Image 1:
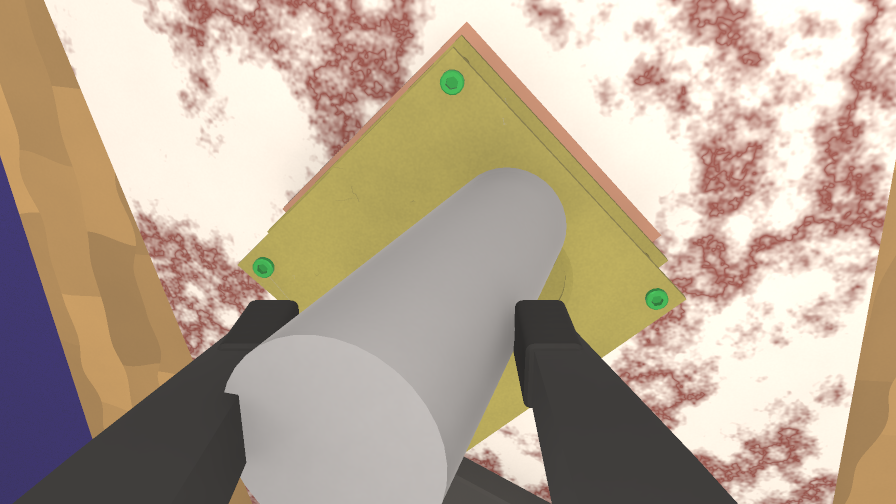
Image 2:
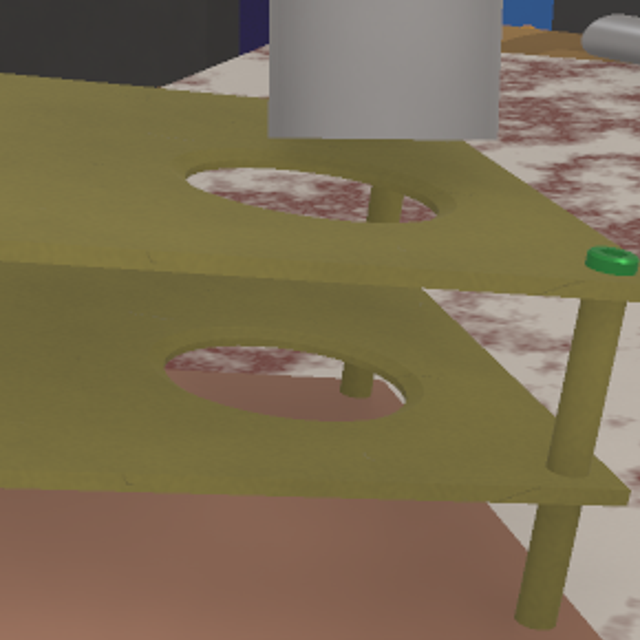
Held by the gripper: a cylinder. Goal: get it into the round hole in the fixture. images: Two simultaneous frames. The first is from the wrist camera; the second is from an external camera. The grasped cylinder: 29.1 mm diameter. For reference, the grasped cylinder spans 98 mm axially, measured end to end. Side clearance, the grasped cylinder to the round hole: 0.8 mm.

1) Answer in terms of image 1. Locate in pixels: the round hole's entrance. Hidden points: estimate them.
(507, 281)
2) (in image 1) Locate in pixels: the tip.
(508, 224)
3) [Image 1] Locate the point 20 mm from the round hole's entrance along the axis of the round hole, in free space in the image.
(506, 318)
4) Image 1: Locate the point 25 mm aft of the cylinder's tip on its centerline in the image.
(483, 255)
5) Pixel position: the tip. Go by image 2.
(382, 139)
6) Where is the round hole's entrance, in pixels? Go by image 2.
(313, 183)
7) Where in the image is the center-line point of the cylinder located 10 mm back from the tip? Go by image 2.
(384, 57)
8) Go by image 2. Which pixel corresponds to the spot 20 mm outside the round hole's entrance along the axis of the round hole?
(338, 11)
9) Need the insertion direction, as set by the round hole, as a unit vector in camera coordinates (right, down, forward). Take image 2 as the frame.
[-0.14, 0.91, 0.39]
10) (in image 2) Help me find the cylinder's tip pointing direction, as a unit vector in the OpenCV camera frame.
[-0.01, 0.98, 0.22]
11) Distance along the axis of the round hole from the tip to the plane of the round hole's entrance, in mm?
3.4 mm
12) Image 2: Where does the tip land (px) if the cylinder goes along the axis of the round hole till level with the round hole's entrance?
(378, 165)
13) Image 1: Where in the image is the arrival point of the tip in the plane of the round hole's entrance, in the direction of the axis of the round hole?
(508, 219)
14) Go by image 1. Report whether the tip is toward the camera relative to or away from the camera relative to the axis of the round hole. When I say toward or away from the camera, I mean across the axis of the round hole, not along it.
toward
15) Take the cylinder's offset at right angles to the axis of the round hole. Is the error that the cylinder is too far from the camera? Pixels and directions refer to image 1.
No
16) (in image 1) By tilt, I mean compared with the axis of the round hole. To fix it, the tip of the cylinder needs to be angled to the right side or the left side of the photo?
It needs to be angled to the left side.
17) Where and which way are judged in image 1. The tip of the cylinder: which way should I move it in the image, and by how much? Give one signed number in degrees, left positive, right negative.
12°
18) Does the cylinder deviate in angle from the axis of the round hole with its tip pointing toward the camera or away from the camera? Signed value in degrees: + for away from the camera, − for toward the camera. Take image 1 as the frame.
6
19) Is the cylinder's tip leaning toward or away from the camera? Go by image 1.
It's leaning away from the camera.
